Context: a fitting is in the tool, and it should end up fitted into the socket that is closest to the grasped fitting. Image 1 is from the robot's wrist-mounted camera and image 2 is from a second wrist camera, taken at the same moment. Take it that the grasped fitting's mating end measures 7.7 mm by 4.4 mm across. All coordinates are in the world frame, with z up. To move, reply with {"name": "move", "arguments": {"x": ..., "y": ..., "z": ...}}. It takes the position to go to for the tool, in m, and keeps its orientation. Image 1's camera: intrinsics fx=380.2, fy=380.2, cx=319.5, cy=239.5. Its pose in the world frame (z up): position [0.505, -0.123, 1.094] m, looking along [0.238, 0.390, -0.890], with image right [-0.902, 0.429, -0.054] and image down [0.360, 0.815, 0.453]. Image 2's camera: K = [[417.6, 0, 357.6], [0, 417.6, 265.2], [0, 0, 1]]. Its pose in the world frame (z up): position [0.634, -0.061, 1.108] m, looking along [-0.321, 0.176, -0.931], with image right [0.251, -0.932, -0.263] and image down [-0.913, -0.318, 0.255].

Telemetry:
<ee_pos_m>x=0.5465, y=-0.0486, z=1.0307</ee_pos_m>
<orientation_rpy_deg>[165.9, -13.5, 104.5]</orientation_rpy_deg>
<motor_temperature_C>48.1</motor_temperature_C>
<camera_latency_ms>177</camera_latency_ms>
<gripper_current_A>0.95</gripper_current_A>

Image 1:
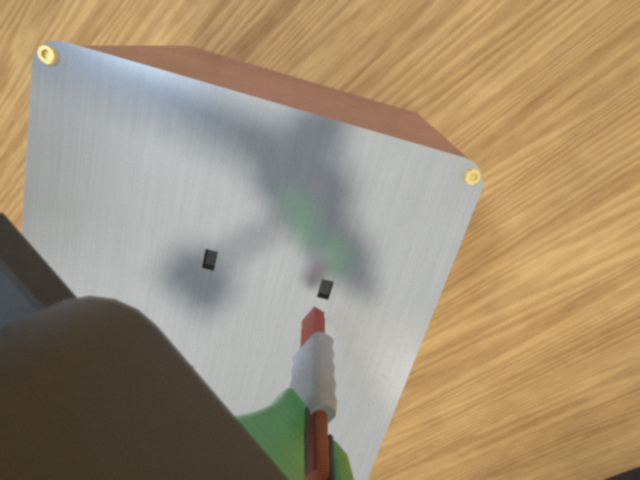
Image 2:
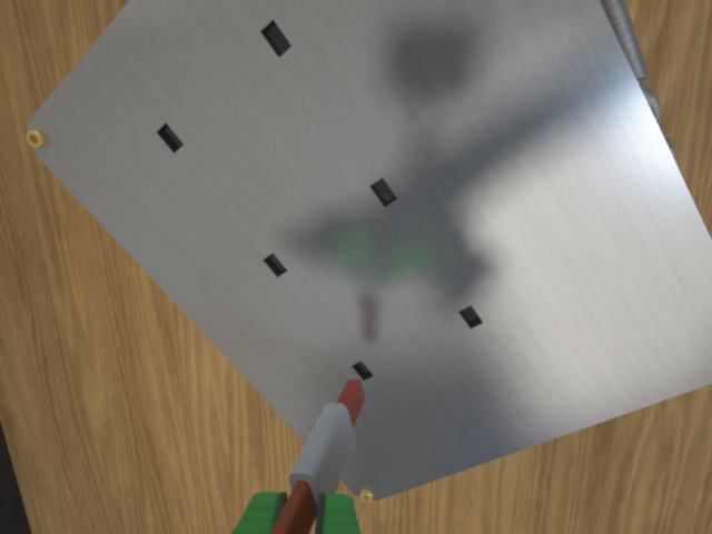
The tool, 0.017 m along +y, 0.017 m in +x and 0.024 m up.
{"name": "move", "arguments": {"x": 0.5635, "y": -0.0316, "z": 1.0547}}
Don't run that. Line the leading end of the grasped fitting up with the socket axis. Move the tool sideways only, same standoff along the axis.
{"name": "move", "arguments": {"x": 0.5411, "y": -0.0495, "z": 1.0299}}
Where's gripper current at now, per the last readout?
0.95 A
